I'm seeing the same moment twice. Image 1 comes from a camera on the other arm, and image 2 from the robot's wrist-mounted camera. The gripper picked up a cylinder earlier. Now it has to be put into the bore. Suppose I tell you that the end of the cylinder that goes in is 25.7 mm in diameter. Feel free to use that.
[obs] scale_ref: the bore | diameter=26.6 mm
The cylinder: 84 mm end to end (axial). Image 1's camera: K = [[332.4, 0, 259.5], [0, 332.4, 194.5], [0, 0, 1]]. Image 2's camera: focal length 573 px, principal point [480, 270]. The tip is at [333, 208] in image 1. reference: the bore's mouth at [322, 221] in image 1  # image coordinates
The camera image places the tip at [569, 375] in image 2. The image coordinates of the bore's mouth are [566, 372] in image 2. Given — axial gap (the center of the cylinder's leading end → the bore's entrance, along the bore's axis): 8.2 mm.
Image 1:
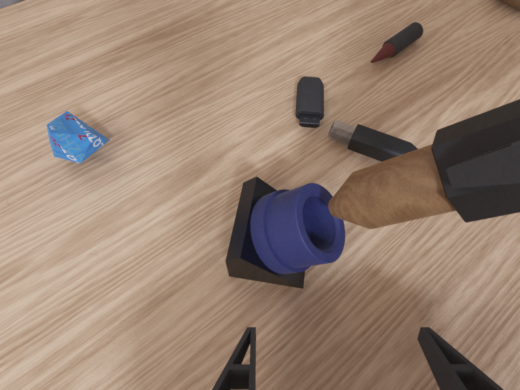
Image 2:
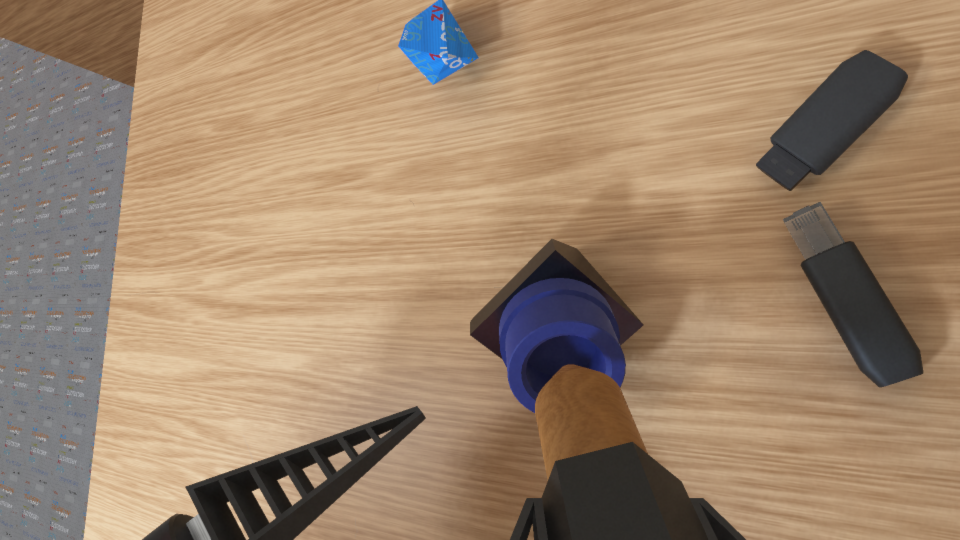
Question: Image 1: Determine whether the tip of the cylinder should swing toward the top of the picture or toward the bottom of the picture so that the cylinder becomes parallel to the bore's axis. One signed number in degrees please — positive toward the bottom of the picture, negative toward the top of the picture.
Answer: 0

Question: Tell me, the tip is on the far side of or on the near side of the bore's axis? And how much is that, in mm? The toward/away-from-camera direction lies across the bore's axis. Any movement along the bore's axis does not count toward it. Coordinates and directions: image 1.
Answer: Near side, 1.0 mm

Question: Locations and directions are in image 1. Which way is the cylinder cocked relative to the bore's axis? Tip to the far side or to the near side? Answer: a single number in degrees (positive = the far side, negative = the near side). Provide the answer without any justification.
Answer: -2

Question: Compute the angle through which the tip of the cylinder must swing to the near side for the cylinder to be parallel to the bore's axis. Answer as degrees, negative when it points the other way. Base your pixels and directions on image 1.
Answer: -2
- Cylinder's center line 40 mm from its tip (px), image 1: [423, 182]
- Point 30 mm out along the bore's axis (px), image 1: [381, 206]
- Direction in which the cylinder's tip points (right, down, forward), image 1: [-0.71, 0.27, 0.65]
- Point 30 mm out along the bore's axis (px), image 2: [581, 434]
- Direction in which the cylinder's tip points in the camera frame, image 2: [-0.03, -0.42, 0.91]
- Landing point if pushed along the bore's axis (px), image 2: [566, 360]
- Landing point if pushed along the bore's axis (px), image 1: [318, 212]
